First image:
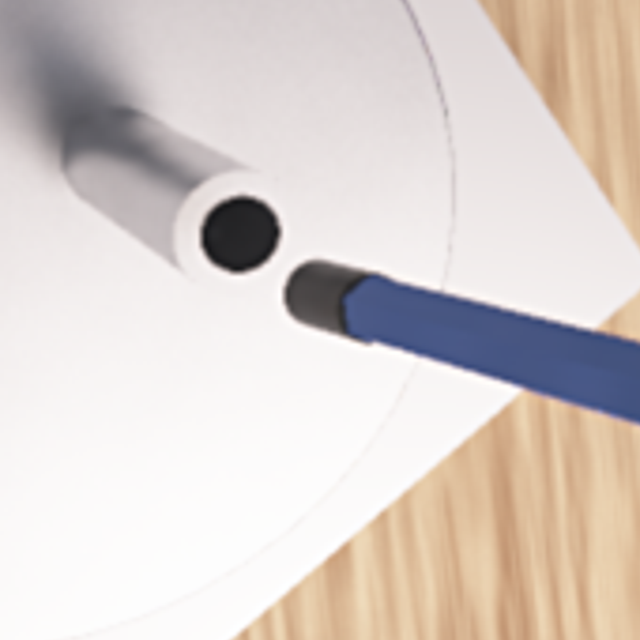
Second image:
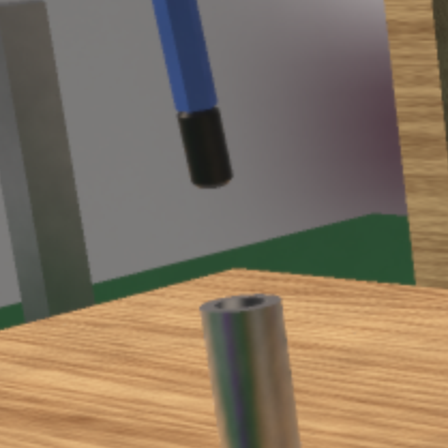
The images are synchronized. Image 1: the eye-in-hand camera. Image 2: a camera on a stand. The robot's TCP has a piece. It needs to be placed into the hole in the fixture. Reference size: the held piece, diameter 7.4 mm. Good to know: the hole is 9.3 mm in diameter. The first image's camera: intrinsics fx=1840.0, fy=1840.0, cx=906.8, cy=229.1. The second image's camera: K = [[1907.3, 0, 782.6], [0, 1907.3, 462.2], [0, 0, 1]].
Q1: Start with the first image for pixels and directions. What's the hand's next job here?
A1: Tilt the piece's back end 7° left and 4° toward the bottom of the picture, pivoting on its leading end. Shift the piece 0.002 m toward the top of the picture. Then slide it straight in.
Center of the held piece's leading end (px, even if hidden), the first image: (311, 291)
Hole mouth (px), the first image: (240, 234)
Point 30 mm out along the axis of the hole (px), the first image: (330, 289)
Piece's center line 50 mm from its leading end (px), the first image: (577, 366)
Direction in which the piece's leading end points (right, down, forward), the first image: [-0.69, -0.10, 0.72]
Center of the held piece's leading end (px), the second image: (213, 184)
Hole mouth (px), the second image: (240, 303)
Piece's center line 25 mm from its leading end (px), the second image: (184, 46)
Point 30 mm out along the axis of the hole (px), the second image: (217, 138)
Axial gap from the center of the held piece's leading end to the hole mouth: 0.022 m
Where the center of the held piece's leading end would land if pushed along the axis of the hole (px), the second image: (230, 302)
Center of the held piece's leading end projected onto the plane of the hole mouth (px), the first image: (248, 251)

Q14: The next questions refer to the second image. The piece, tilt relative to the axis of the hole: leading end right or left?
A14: Right

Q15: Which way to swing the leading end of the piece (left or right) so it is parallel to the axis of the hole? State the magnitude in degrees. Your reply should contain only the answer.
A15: Left, 4°
